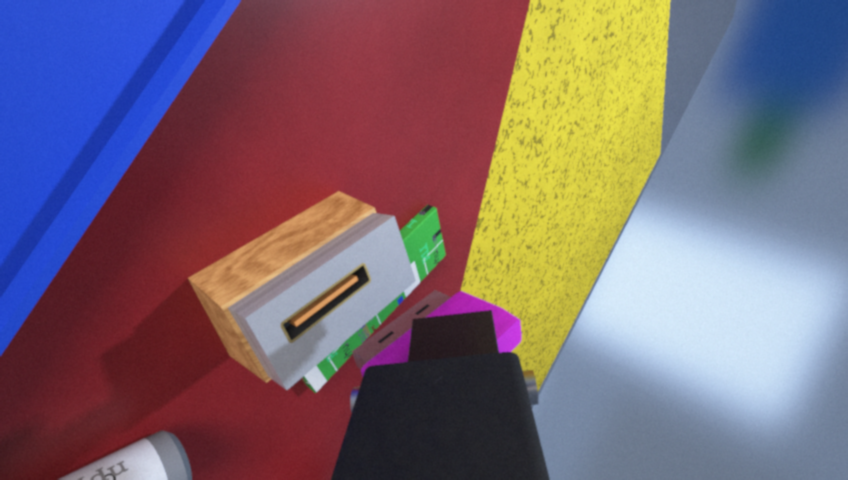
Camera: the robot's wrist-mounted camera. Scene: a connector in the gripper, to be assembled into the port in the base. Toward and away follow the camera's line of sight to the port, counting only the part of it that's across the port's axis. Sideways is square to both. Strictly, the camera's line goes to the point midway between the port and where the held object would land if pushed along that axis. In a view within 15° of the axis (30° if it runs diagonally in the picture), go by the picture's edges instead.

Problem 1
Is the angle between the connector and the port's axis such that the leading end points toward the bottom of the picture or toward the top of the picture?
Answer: up

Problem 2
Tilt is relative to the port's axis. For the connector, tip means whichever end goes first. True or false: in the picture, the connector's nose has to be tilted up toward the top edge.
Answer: False

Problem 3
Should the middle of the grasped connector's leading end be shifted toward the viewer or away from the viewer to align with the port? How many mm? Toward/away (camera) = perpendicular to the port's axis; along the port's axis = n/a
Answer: toward, 5.3 mm

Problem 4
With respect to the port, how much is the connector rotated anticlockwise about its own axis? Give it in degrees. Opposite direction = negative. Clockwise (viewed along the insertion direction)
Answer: -3
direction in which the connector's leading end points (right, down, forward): [-0.69, -0.24, 0.68]
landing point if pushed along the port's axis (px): (343, 303)
